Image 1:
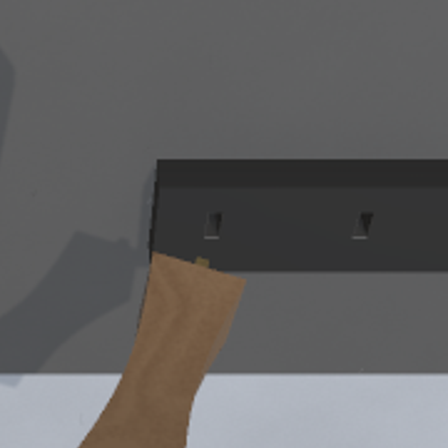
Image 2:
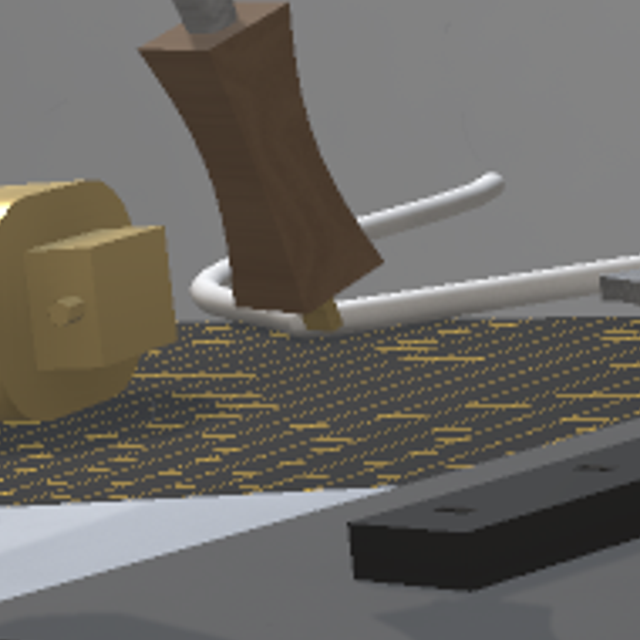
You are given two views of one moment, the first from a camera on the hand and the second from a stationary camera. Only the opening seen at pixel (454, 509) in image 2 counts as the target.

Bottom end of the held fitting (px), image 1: (200, 270)
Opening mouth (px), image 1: (213, 225)
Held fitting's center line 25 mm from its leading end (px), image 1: (152, 407)
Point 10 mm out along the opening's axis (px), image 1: (219, 270)
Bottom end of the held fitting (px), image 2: (325, 327)
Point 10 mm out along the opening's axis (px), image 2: (444, 422)
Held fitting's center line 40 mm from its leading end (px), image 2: (208, 15)
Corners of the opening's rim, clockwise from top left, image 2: (431, 510), (444, 506), (477, 509), (464, 513)
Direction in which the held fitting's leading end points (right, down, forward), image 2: [0.34, 0.92, 0.21]
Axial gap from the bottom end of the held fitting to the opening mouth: 21.7 mm
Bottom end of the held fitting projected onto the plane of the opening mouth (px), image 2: (346, 513)
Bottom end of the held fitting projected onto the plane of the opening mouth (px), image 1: (187, 167)
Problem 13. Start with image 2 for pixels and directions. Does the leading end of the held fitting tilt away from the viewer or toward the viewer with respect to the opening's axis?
Away
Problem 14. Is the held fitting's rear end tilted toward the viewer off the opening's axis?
Yes
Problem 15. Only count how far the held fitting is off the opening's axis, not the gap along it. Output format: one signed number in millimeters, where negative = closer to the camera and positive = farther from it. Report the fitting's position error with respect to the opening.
5.1
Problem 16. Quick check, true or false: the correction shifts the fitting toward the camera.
True
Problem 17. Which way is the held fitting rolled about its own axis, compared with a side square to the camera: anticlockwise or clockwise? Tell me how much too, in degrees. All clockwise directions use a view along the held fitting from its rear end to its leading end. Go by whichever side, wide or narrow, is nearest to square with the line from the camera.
Hard to tell from this view: probably between 24 degrees anticlockwise and 61 degrees anticlockwise. A closer look or another angle would help.
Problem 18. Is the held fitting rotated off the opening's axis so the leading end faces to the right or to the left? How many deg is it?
Right, 13 degrees
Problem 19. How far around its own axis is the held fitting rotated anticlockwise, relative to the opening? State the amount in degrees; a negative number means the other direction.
-5
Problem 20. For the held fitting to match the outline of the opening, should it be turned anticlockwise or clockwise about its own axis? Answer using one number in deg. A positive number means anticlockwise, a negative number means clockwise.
5
